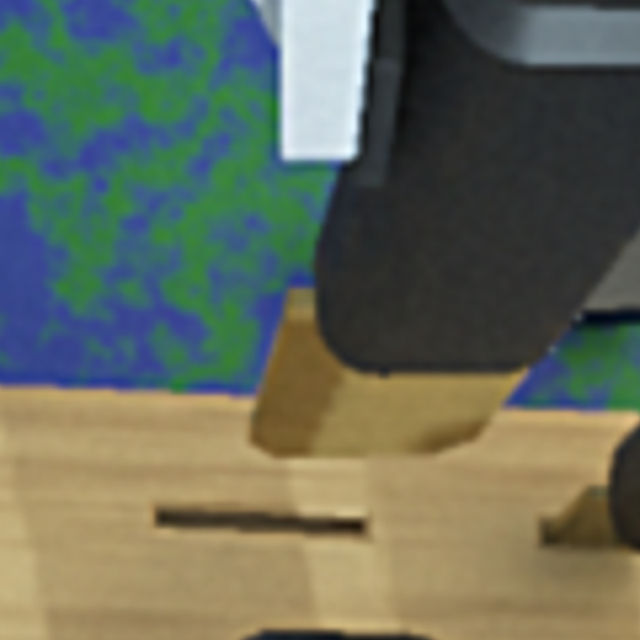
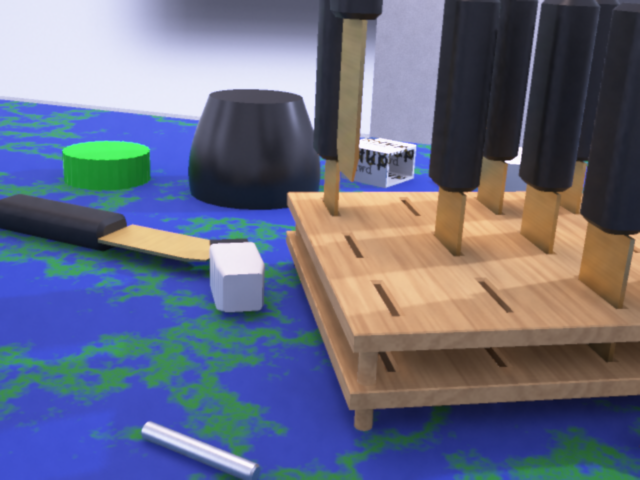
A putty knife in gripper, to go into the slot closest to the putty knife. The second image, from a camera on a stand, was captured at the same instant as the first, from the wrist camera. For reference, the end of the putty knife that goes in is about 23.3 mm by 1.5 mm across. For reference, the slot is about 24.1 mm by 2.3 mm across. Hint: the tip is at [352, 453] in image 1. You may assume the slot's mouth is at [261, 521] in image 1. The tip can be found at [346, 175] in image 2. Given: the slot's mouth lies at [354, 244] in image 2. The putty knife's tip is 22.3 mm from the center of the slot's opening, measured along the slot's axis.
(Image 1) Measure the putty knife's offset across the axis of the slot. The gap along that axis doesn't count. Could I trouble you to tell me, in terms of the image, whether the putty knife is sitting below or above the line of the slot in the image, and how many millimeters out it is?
Above, 2.4 mm

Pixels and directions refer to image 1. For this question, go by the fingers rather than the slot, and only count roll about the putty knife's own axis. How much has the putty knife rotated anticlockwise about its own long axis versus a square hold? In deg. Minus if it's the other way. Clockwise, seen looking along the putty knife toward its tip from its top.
2

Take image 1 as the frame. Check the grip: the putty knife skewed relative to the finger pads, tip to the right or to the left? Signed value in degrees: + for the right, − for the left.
-5

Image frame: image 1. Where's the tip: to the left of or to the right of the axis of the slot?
right

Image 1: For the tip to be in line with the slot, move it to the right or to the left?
left
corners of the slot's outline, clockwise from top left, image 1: [156, 506], [366, 515], [365, 535], [155, 527]
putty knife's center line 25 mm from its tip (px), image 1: [386, 387]
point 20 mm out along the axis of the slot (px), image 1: [277, 480]
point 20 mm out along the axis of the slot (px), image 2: [357, 187]
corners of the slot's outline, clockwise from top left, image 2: [343, 233], [350, 233], [365, 257], [358, 257]
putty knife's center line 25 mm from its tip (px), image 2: [350, 101]
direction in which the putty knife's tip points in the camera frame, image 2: [-0.04, 0.94, 0.33]
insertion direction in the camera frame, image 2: [-0.04, 0.94, 0.33]
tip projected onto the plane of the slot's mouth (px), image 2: [342, 237]
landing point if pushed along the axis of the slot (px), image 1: [327, 502]

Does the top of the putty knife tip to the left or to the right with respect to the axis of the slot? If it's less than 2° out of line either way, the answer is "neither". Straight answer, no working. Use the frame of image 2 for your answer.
neither

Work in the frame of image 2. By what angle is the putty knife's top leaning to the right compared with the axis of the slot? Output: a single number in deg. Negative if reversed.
0
